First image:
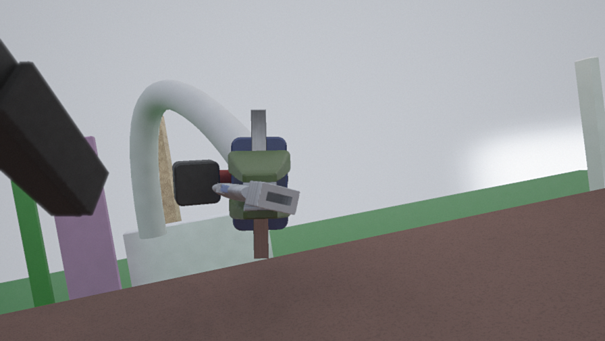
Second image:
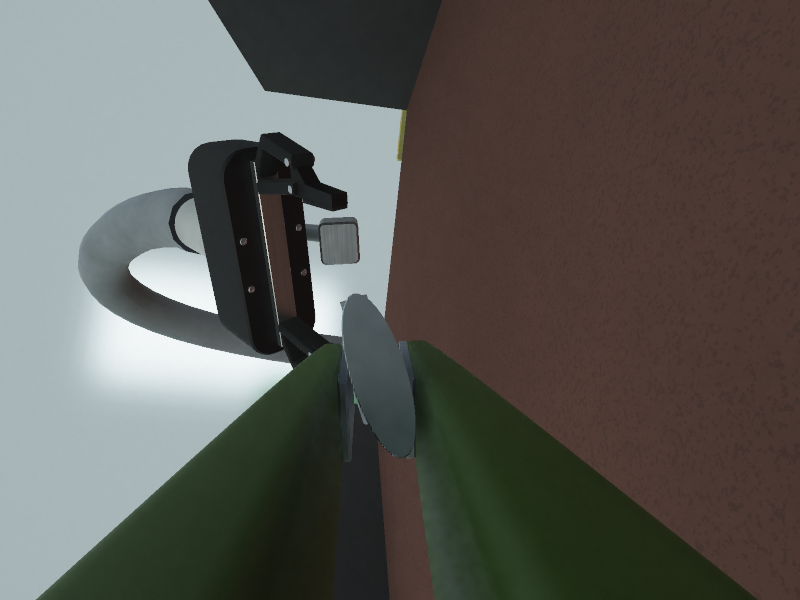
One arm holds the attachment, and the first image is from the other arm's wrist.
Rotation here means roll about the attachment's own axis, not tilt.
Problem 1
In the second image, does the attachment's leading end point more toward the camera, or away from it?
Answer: Away

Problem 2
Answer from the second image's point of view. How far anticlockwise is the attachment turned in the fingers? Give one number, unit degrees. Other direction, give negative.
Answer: 16

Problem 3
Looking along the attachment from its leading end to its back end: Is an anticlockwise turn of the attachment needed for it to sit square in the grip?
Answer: Yes
